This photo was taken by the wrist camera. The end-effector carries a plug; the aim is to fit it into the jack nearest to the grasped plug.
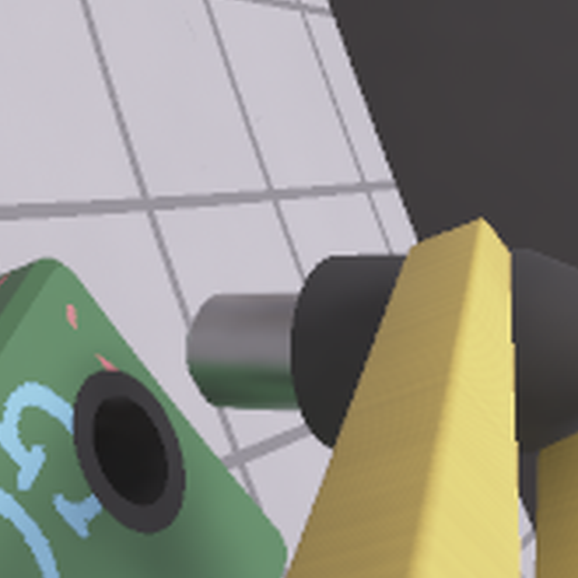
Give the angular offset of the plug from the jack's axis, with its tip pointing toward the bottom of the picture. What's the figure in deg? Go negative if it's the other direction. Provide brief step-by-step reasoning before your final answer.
Tip at (208, 350)
30 mm back along its center line: (509, 351)
If it were straight, that would be at (490, 243)
The difference has a component of 107.8 px toward the bottom of the picture
At about 11.74 px/mm, that's 107.8 / 11.74 = 9.2 mm
Its back end leans asin(9.2 / 30) = 18° that way, so its tip points toward the top of the picture
Final answer: -18
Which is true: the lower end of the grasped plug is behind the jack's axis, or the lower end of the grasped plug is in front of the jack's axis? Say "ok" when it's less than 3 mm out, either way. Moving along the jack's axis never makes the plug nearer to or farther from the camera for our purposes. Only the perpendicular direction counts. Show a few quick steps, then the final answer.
Tip at (208, 350), jack at (130, 450)
Gap along the axis ≈ 12.0 mm
Pushed straight in, it lands at (111, 384)
Its miss has a component of 4.6 px away from the viewer
Scale that way ≈ 6.01 px/mm
Offset = 4.6 / 6.01 = 0.8 mm
Final answer: ok
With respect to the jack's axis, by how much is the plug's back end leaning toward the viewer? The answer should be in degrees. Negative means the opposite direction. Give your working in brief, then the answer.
If it were straight, the plug would be seen about 58° from end-on
It's seen about 56° from end-on
Its back end leans 58 - 56 = 2° toward the viewer, so its tip points away from the viewer
Final answer: 2
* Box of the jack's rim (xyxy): [92, 395, 167, 505]
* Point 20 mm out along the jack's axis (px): (300, 395)
